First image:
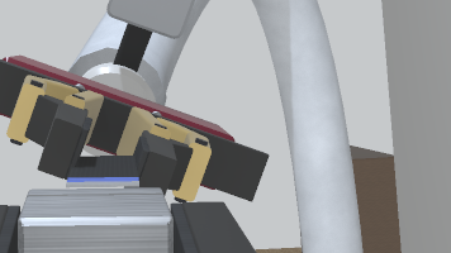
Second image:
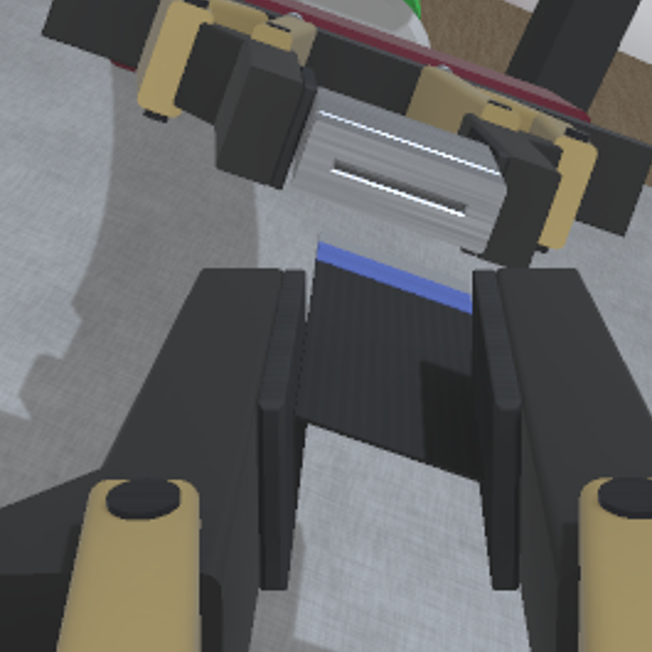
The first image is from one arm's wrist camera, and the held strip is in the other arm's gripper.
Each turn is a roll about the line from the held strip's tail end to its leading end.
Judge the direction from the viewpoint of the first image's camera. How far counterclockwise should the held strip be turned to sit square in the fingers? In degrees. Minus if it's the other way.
-20
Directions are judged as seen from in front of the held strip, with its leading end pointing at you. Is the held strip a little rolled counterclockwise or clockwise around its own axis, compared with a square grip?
counterclockwise
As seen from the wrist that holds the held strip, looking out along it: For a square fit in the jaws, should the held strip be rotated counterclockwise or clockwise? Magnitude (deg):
20 degrees counterclockwise
